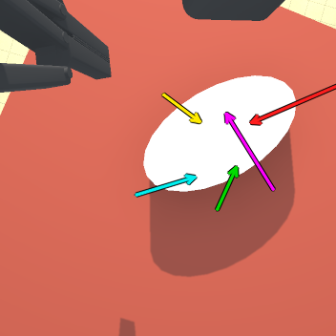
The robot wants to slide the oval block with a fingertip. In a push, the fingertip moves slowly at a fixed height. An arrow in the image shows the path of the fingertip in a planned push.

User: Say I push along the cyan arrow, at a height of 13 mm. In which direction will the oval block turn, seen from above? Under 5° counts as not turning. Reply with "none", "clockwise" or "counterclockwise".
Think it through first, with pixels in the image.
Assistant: The push goes from [136, 194] to [194, 177].
In the image, it goes mostly right.
The center of mass is at [219, 135].
The push's line passes below the center of mass.
Pushing right, below the center of mass, turns it counterclockwise.
Answer: counterclockwise
